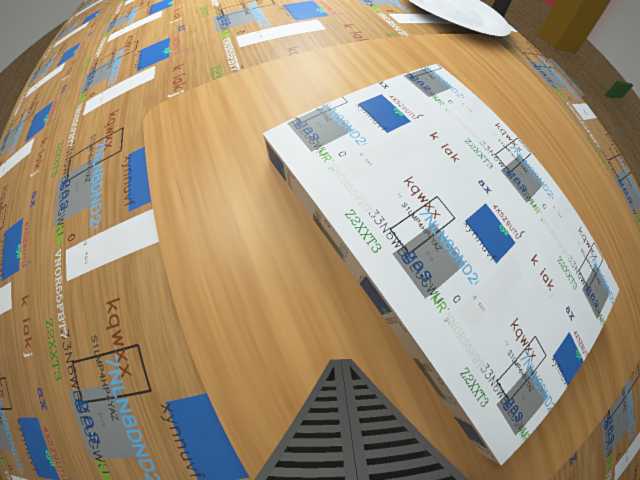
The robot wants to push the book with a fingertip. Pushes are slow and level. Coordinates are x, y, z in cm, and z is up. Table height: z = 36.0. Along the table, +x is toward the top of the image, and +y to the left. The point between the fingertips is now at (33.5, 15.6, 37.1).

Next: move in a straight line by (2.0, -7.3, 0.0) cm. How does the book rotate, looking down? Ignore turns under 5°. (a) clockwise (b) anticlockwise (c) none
b

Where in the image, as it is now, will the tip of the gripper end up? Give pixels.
(486, 317)

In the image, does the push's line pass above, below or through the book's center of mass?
Below it

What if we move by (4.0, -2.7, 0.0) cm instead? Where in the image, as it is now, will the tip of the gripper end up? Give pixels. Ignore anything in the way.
(397, 283)
